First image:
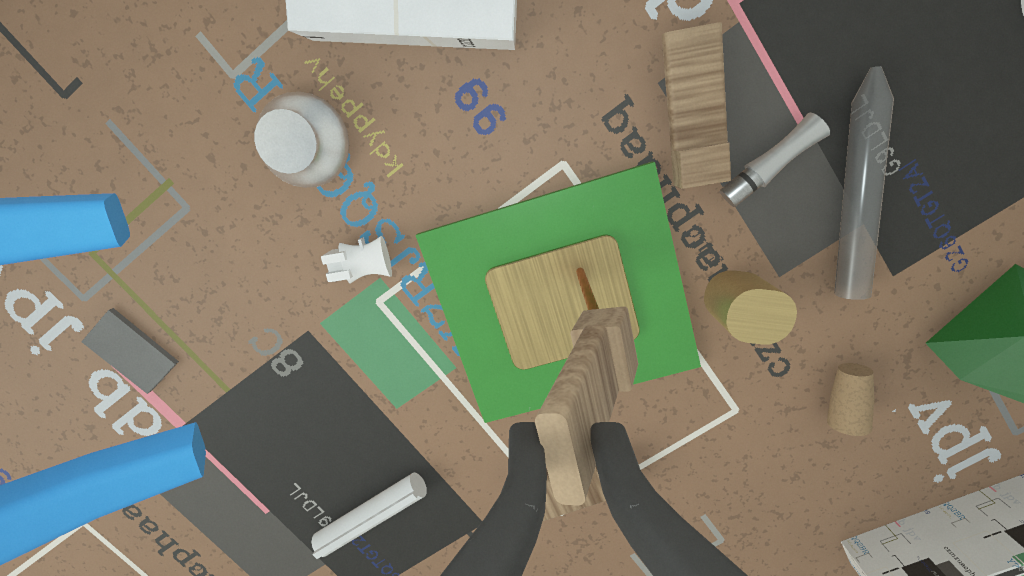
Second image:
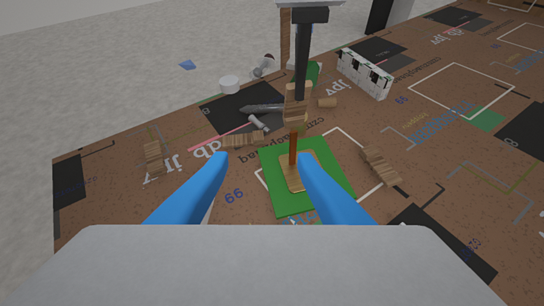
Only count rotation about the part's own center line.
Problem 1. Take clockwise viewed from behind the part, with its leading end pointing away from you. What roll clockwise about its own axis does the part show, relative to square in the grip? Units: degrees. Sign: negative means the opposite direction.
-14
